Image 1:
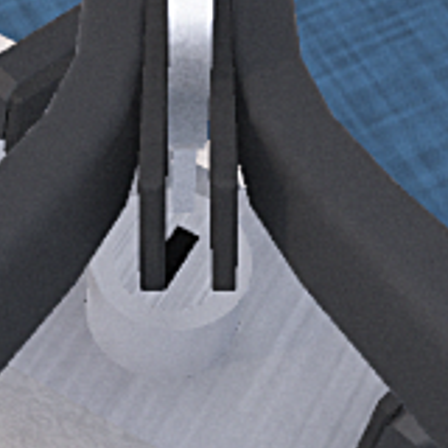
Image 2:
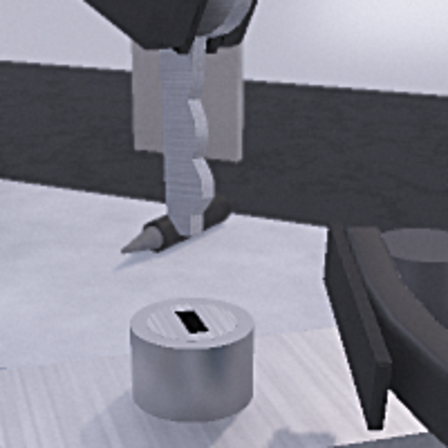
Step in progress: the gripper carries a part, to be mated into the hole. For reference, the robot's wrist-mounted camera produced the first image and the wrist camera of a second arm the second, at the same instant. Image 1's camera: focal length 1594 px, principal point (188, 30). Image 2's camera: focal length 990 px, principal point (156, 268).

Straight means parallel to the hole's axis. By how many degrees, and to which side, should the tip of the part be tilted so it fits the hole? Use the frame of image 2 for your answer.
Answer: 2° to the left
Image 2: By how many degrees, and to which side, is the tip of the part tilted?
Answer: 2° to the right
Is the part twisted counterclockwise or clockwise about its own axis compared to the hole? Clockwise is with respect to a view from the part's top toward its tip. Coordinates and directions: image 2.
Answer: counterclockwise
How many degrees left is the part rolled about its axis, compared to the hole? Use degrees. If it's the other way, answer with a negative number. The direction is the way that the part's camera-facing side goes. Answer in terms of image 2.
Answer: -28
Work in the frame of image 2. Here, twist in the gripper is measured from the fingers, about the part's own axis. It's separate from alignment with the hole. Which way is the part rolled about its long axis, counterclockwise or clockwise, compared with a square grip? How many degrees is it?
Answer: 1 degree clockwise
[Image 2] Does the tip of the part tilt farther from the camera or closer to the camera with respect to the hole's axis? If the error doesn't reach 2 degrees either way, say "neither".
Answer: closer
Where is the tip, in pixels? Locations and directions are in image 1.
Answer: (183, 191)
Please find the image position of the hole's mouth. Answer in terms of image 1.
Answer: (171, 257)
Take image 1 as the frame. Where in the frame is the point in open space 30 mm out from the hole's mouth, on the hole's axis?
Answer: (197, 107)
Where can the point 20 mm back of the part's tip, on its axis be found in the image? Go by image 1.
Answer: (185, 103)
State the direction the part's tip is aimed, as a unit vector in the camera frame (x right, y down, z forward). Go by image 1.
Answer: [-0.02, 0.52, 0.85]
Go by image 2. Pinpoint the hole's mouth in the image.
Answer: (191, 321)
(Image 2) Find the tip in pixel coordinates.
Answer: (191, 234)
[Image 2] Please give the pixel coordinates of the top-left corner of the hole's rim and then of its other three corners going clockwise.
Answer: (174, 312), (193, 309), (209, 331), (189, 334)
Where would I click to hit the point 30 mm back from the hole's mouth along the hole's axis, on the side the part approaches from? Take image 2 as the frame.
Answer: (190, 128)
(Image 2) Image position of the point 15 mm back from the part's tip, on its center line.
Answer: (187, 132)
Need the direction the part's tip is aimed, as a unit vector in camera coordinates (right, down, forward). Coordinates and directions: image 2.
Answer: [0.05, 0.97, 0.22]
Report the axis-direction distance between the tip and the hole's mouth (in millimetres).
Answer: 14.1
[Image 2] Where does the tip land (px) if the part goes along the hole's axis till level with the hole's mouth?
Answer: (191, 321)
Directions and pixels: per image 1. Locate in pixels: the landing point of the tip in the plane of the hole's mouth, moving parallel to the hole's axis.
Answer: (171, 257)
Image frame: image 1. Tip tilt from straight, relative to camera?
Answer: 8° away from the camera.
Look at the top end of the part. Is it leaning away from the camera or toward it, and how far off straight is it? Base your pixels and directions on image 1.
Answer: Toward the camera, 8 degrees
